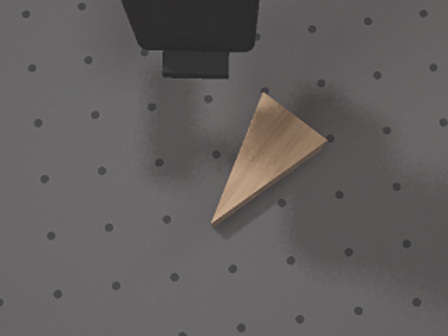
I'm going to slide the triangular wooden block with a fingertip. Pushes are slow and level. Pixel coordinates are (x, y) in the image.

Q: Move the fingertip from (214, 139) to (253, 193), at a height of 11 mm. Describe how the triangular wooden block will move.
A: It slides, and turns counterclockwise by about 35° (seen from above).
